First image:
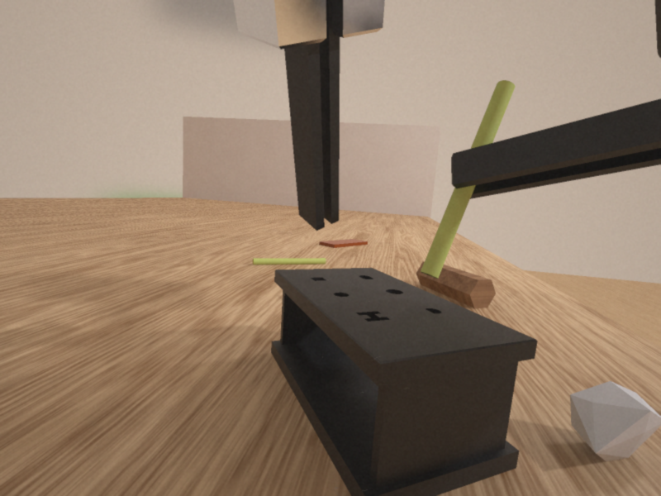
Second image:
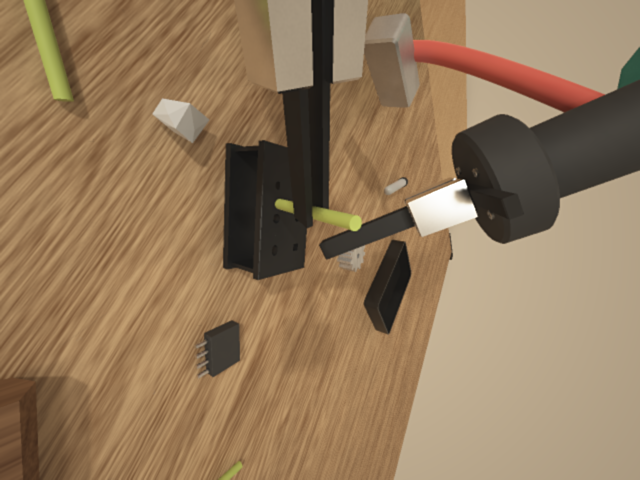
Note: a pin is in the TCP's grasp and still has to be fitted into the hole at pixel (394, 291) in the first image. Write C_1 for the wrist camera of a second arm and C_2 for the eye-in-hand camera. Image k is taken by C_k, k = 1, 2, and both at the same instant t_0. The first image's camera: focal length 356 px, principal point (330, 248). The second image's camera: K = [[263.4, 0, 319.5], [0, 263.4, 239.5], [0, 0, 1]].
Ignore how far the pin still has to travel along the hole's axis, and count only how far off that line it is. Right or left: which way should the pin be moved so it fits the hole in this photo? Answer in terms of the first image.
left

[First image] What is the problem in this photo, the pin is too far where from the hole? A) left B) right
B

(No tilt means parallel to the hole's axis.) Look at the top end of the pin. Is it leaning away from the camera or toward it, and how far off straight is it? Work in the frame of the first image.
Away from the camera, 15.6 degrees

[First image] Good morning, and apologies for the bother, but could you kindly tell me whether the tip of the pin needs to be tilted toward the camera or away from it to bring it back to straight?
Away

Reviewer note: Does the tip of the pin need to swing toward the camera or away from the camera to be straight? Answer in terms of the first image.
The tip needs to swing 15.6° away from the camera.

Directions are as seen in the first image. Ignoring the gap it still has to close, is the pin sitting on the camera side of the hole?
Yes

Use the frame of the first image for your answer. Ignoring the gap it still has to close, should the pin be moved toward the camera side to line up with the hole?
No

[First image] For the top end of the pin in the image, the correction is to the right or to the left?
left

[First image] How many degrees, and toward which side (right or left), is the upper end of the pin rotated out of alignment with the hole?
15.6° to the right
